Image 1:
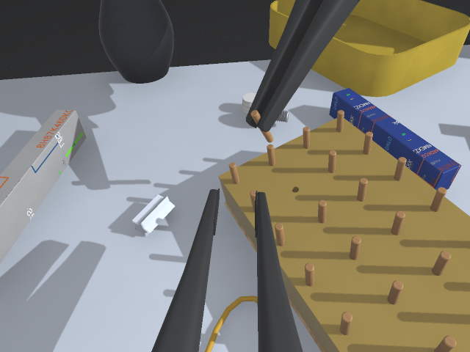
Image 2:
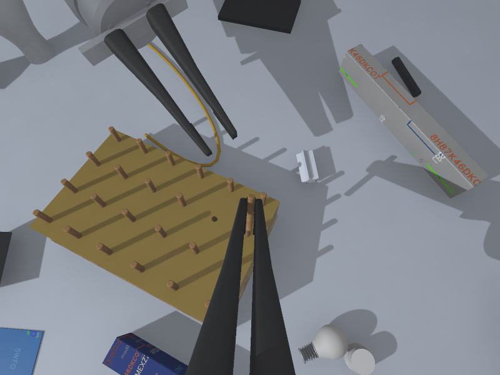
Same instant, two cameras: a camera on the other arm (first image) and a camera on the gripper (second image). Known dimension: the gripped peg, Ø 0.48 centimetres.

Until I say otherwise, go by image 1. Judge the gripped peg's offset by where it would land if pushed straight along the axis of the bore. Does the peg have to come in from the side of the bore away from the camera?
Yes
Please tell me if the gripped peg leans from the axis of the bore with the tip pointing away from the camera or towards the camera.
Away
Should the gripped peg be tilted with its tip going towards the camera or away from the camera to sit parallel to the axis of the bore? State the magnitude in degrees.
15 degrees towards
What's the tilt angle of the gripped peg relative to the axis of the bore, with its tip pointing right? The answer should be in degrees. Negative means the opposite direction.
13
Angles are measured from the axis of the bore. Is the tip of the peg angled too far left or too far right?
Too far right
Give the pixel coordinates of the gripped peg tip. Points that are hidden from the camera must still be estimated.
(270, 139)
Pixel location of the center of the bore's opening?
(295, 189)
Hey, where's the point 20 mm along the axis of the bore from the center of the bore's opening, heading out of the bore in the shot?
(293, 169)
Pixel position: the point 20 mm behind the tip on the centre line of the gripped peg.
(261, 124)
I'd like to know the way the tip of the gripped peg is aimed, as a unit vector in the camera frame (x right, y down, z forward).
[0.38, 0.41, 0.83]
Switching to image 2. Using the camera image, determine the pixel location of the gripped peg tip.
(249, 228)
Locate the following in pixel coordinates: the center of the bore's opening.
(214, 218)
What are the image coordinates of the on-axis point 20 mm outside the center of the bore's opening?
(212, 209)
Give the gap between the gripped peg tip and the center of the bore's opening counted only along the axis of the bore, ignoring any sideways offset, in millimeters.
20.7
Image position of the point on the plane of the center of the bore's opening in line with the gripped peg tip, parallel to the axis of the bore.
(248, 237)
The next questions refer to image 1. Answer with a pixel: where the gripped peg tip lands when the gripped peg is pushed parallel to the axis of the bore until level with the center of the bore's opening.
(273, 160)
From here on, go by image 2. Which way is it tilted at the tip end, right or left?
left
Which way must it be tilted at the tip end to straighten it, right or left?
right
